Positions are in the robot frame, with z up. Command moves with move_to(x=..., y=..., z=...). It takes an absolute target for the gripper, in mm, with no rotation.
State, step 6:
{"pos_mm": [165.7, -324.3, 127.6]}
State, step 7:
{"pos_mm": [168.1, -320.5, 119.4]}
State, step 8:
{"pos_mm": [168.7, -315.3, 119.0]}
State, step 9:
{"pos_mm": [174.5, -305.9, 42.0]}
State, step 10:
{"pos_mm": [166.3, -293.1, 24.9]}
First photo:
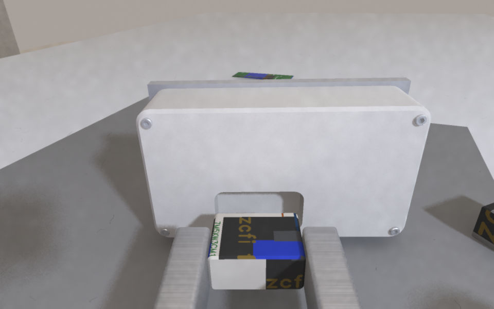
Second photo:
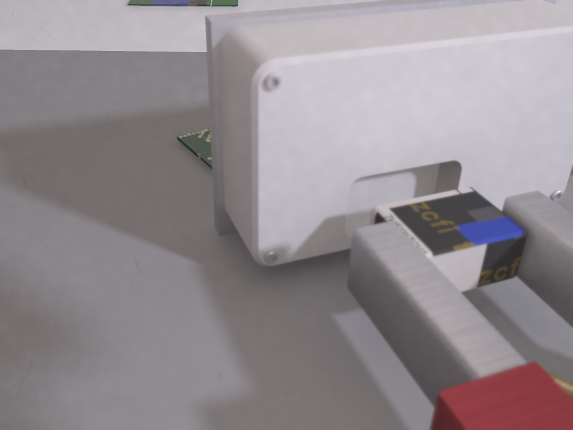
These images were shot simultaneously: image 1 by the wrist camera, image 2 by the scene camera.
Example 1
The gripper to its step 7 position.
move_to(x=168.1, y=-320.5, z=119.4)

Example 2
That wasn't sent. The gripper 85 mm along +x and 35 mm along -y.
move_to(x=251.3, y=-328.1, z=24.9)
